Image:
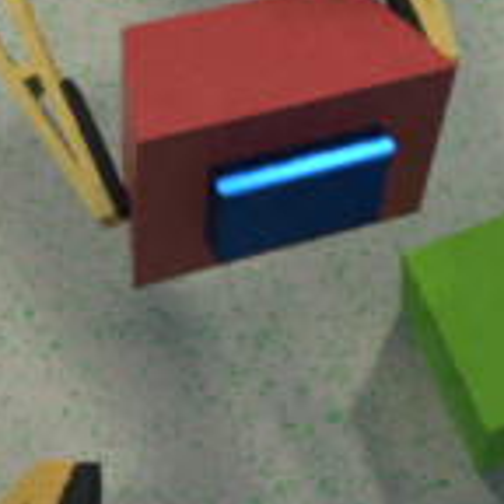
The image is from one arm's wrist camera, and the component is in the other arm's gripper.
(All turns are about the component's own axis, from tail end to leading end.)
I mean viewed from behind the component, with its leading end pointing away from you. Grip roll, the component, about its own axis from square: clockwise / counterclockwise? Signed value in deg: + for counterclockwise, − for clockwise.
+18
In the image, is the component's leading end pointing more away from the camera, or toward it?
Toward
